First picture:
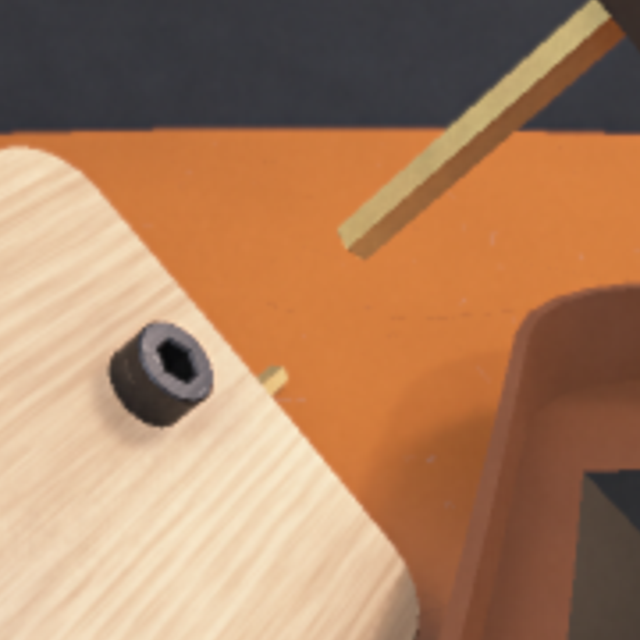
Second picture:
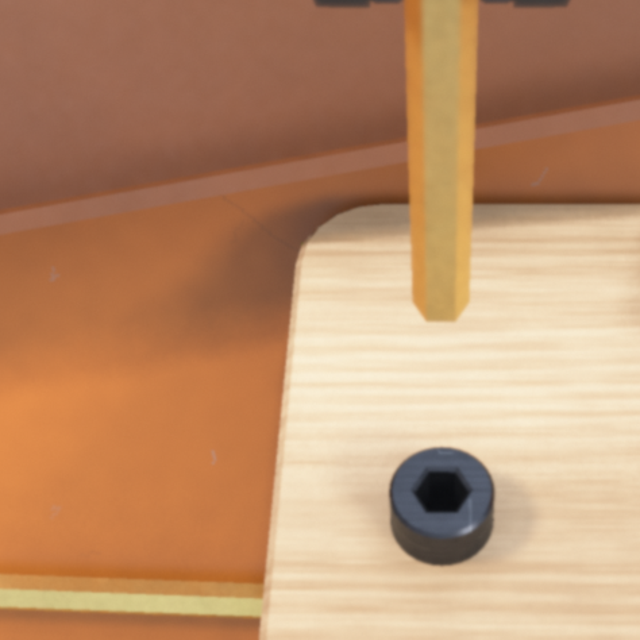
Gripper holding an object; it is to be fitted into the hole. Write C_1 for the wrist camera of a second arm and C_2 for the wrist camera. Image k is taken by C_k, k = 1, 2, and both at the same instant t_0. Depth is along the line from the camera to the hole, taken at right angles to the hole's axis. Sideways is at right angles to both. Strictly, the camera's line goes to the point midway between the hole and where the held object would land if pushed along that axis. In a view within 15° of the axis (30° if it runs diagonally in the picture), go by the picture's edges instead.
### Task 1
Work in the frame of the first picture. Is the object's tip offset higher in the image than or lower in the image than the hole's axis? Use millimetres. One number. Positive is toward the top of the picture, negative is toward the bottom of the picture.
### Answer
-2.4

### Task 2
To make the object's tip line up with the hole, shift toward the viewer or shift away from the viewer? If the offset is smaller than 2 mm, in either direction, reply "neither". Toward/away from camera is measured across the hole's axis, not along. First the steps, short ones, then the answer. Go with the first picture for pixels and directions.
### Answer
The first picture: tip at (354, 242), hole at (178, 360)
The second picture: tip at (440, 304), hole at (441, 489)
Let g be the gap along the axis, d the offset away from the first picture's camera, and s the offset downward in the first picture
s ≈ 2.4 mm
In the first picture it looks 23.0 mm out along the axis: 0.78 g + 0.62 d - 0.01 s = 23.0
In the second picture it looks 0.0 mm across the axis (right is positive): -1.0 d + 0.02 s = 0.0
Solving: g = 29.5 mm, d = 0.0 mm
Final answer: neither

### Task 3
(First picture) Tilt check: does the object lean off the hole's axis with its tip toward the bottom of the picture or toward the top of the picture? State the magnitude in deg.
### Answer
2 degrees down

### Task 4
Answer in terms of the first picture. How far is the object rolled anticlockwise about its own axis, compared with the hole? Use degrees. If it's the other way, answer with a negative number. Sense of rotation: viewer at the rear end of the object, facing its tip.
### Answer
0
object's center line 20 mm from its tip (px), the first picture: (480, 131)
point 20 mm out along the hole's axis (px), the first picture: (284, 272)
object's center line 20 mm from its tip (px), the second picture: (441, 157)
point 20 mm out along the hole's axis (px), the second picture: (441, 383)
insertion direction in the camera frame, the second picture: [0.00, 0.65, 0.76]
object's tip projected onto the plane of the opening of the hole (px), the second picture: (441, 471)
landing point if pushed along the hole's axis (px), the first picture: (190, 375)
